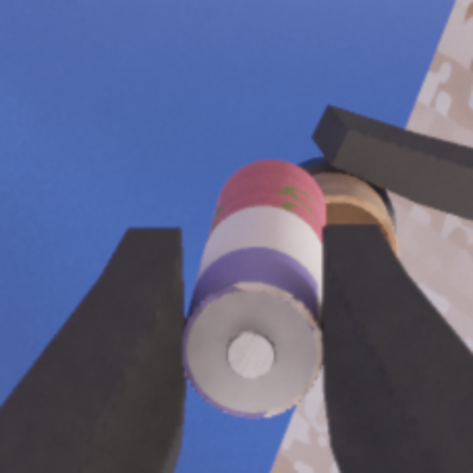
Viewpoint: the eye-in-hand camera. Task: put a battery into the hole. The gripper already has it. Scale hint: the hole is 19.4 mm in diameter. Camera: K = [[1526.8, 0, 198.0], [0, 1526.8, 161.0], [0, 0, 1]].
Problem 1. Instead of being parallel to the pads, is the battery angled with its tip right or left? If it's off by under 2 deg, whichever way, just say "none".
right
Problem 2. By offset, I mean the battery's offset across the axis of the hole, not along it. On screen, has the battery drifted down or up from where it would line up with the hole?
Up
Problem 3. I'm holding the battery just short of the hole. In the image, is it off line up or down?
up
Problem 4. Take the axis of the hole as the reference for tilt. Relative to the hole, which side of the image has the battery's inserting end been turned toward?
Right
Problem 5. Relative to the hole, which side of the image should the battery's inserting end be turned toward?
Left
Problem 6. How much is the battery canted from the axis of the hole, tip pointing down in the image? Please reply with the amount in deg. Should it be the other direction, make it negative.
-4
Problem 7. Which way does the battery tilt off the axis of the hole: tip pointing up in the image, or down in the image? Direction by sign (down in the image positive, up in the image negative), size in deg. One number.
-4
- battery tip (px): [271, 211]
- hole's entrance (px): [337, 255]
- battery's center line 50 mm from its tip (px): [257, 312]
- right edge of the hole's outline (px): [392, 256]
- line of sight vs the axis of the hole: 14 deg
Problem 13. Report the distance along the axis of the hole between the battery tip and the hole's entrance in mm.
Hard to tell when looking along the axis: about 0 to 21 mm. A look from the side would help.
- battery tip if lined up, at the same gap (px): [340, 270]
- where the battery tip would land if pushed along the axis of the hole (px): [270, 199]
